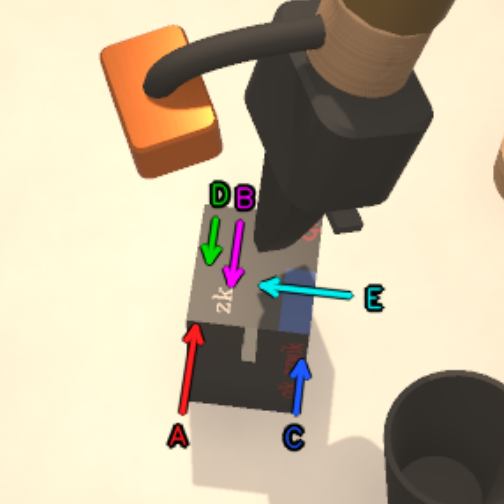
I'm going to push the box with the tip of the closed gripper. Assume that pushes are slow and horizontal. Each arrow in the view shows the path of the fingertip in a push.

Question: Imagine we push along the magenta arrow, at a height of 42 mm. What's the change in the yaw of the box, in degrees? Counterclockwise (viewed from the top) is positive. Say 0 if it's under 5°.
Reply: 8
